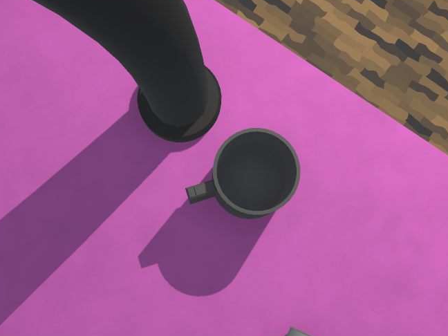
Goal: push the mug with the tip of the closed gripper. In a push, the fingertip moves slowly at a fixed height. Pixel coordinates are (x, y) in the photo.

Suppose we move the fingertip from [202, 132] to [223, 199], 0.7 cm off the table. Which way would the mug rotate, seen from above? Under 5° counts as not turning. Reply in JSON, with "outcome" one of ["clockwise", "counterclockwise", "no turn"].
{"outcome": "counterclockwise"}
